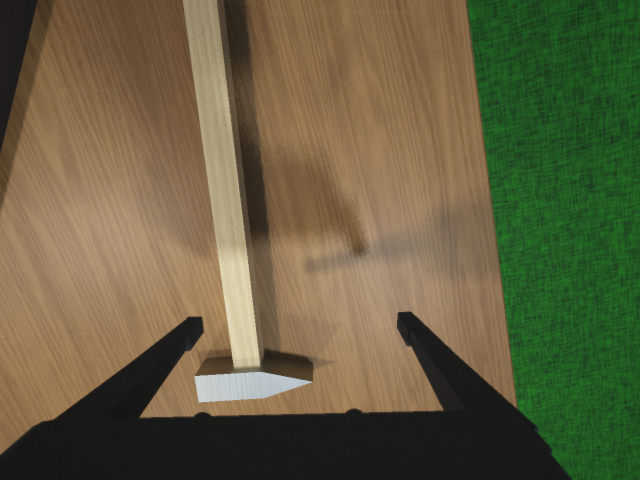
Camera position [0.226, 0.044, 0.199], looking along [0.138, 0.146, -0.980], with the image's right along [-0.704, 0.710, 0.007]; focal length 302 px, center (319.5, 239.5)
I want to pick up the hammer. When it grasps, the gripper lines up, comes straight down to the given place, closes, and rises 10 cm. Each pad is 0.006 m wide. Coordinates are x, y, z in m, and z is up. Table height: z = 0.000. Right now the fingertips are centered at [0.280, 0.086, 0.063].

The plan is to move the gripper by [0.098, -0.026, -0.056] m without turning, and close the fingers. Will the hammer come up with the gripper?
No
